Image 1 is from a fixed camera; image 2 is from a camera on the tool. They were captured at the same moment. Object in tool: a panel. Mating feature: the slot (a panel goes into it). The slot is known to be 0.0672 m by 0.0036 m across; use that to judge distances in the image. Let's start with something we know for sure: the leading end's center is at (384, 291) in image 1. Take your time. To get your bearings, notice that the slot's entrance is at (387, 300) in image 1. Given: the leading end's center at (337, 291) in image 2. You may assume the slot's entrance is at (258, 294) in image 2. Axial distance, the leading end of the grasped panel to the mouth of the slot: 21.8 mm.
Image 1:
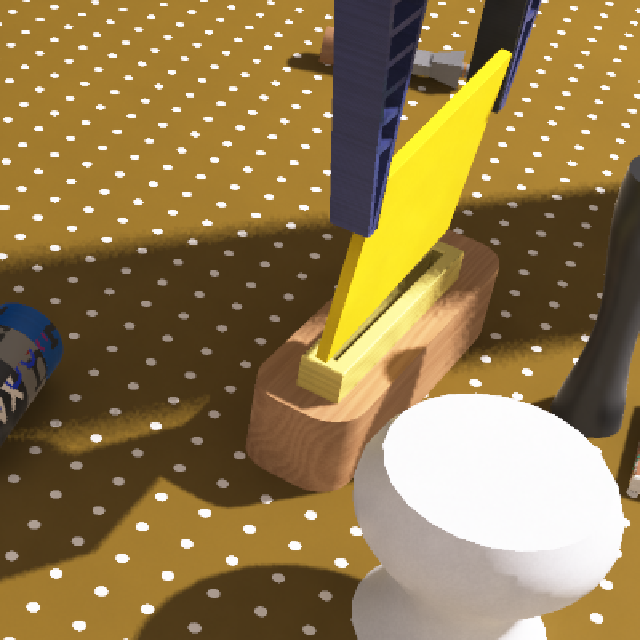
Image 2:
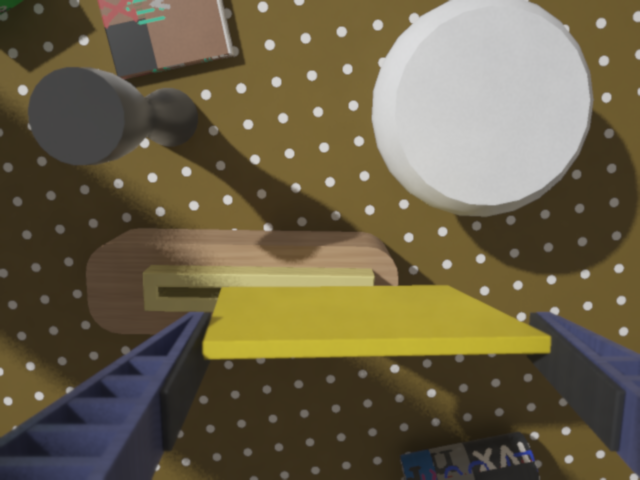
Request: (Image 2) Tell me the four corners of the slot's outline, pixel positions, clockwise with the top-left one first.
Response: (157, 287), (359, 290), (359, 300), (157, 297)
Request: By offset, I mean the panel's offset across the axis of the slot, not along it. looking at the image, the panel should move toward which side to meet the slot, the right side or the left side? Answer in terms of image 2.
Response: the left side
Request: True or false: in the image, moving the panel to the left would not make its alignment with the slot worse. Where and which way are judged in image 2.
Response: True
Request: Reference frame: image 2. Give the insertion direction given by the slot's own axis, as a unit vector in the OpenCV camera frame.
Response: [0.00, -0.20, 0.98]
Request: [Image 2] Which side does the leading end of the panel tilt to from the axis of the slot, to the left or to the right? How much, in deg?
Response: left, 5°
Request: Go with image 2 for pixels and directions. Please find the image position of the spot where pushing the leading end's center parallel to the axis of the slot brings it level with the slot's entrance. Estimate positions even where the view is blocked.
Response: (334, 272)
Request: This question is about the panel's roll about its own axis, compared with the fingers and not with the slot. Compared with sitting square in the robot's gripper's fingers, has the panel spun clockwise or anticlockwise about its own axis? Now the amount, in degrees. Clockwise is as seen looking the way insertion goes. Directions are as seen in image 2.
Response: clockwise, 1°
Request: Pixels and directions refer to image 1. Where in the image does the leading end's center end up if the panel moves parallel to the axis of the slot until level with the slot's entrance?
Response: (370, 353)
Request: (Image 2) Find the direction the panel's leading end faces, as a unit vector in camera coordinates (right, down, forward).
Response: [-0.10, -0.08, 0.99]
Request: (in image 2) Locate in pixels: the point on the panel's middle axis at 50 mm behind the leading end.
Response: (371, 333)
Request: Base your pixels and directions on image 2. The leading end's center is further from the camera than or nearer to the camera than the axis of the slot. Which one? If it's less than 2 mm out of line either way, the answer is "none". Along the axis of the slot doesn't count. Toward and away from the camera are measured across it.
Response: nearer
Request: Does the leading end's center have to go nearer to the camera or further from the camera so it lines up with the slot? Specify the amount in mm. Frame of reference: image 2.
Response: further, 10 mm
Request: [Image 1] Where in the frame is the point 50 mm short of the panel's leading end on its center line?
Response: (432, 149)
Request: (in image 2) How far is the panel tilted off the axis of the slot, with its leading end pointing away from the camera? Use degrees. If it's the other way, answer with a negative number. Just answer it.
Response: 8
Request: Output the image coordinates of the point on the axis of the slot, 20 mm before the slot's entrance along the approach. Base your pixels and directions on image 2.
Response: (252, 313)
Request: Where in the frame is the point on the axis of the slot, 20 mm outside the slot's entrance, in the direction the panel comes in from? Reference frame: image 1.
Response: (399, 244)
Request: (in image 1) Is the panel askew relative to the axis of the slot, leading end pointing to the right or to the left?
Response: left
